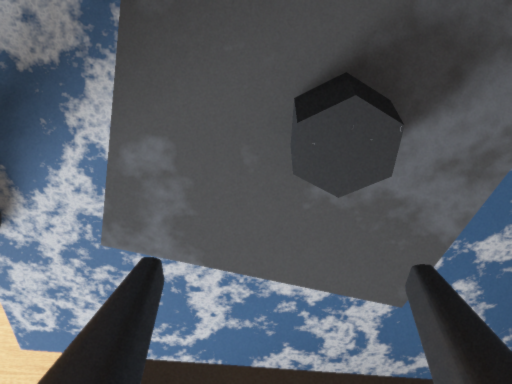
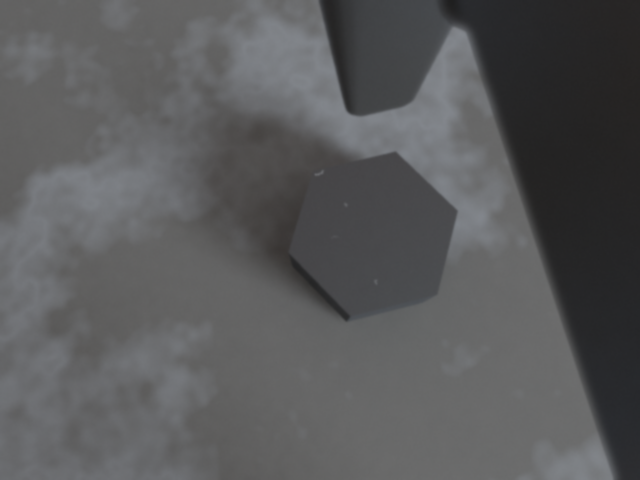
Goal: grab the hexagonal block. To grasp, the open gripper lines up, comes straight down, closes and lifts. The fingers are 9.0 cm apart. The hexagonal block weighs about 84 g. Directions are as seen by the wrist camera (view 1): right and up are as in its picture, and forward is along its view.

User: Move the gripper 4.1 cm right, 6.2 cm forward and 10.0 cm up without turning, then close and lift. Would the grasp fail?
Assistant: Yes

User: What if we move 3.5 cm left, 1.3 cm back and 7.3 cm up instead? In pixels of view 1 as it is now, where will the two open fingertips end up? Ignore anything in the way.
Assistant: (50, 60) and (317, 66)

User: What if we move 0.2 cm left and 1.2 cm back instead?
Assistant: (147, 276) and (414, 284)

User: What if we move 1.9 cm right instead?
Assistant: (215, 270) and (460, 276)

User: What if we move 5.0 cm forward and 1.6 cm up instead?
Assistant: (185, 218) and (370, 223)

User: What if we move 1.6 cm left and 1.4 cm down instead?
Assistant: (118, 306) and (363, 313)

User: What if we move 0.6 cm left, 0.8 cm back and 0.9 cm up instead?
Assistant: (140, 249) and (398, 255)

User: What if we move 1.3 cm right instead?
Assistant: (198, 270) and (444, 276)
